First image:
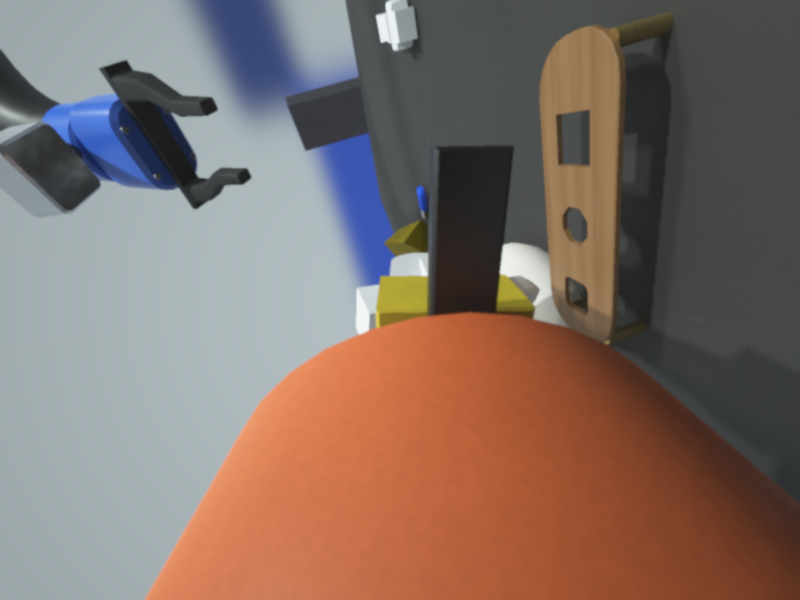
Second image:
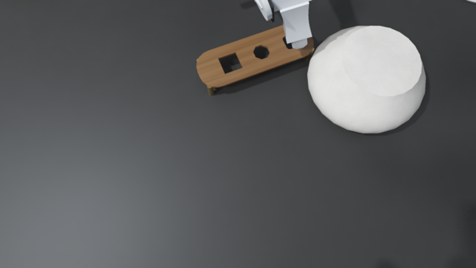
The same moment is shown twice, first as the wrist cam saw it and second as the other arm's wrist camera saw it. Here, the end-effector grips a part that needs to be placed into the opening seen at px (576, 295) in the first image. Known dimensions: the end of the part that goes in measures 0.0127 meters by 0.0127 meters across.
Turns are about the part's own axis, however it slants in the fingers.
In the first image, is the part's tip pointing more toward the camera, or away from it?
Away
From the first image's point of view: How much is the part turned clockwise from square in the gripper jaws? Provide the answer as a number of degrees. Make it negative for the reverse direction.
15
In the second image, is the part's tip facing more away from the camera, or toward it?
Away
